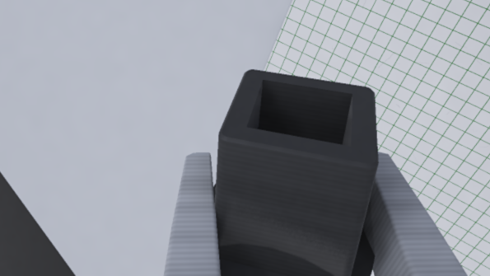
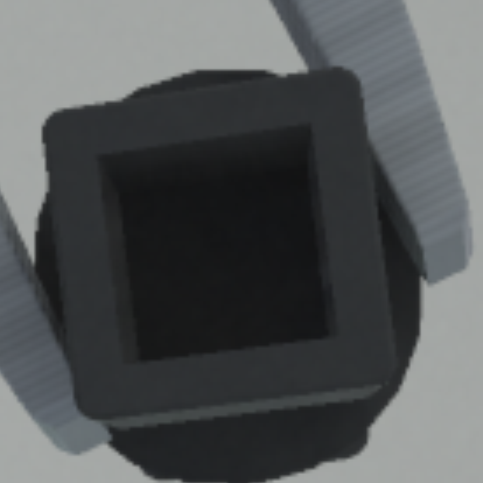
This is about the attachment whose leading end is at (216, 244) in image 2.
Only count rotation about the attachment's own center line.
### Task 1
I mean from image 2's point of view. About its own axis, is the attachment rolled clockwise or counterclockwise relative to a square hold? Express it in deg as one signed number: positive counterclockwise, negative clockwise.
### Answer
-19
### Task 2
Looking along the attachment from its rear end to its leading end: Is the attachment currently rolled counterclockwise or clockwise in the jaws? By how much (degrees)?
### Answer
19° counterclockwise
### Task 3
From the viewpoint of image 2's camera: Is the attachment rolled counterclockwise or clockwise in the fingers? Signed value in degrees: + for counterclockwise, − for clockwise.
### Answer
-19
